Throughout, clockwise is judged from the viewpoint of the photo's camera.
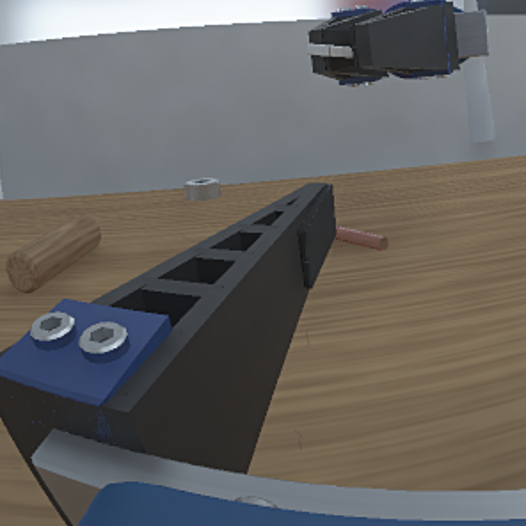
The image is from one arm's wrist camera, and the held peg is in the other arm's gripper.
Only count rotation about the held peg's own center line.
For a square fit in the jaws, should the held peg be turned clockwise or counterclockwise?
counterclockwise
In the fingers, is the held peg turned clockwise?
yes
